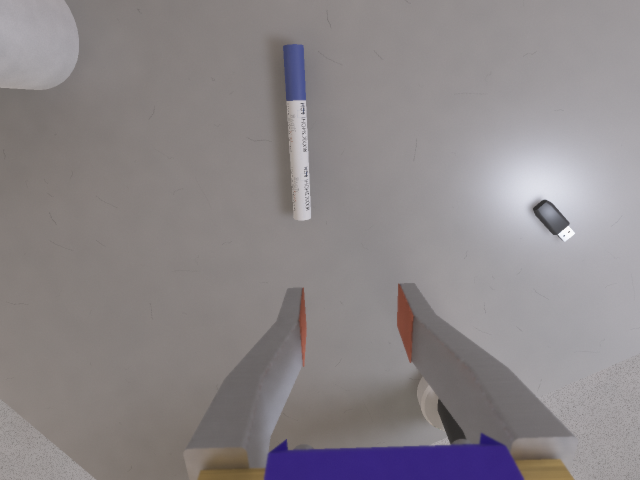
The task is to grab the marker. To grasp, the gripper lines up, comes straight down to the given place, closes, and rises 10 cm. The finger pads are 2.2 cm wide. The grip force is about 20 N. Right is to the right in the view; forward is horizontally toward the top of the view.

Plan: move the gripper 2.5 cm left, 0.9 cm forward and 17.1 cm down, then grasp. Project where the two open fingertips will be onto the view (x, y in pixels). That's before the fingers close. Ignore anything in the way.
(285, 201) and (332, 199)

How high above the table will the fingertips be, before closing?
0.6 cm

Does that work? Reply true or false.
true
